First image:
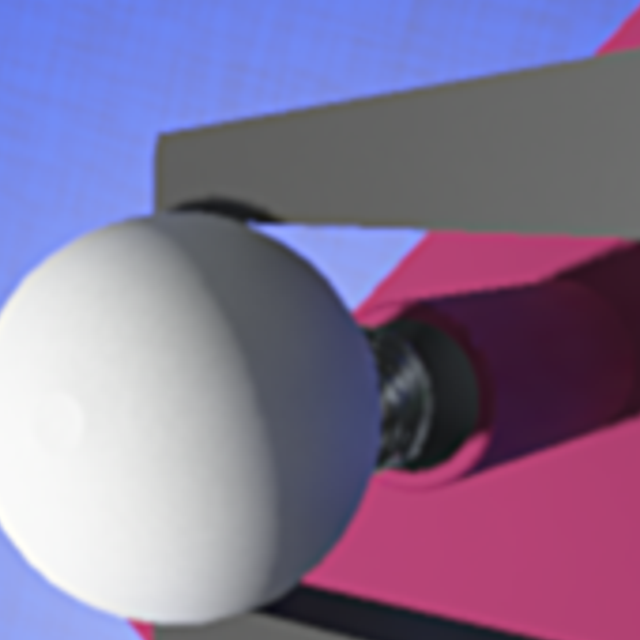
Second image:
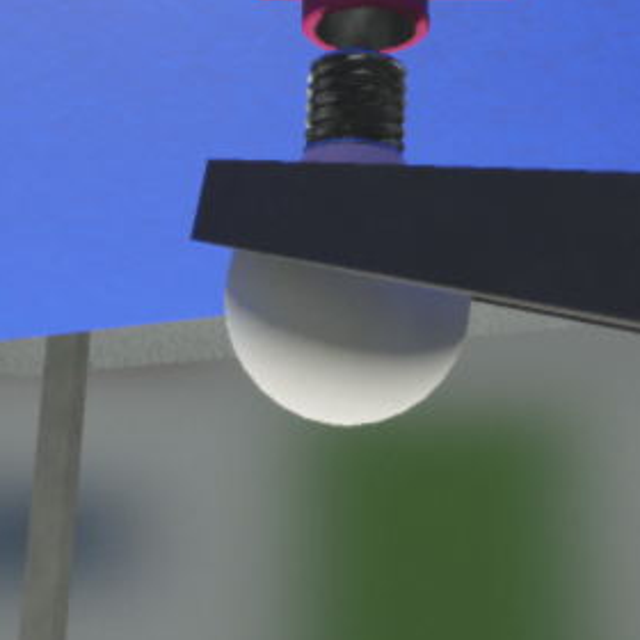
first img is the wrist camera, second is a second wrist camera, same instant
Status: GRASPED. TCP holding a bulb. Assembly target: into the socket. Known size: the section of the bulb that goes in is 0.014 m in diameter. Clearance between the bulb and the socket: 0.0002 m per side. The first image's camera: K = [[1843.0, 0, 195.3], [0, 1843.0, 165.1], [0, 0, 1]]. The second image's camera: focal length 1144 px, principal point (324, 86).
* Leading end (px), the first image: (367, 399)
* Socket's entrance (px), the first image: (406, 396)
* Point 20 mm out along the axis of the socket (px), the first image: (302, 421)
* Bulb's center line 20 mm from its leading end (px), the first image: (256, 408)
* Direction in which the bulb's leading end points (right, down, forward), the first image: [0.53, 0.07, 0.84]
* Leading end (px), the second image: (358, 68)
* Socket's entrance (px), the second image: (365, 31)
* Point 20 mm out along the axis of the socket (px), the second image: (367, 168)
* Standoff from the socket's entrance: 5.3 mm
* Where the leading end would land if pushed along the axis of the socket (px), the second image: (357, 33)
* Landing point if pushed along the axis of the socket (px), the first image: (393, 393)

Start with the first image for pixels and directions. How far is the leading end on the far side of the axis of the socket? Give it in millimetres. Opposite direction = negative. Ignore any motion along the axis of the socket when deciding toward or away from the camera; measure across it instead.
1.3

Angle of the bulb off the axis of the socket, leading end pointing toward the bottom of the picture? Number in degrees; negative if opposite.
4

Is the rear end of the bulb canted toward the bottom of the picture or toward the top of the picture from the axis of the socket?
Up

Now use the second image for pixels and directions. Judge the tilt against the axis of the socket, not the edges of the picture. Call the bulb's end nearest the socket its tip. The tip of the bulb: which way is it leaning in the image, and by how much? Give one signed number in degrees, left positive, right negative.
-3°
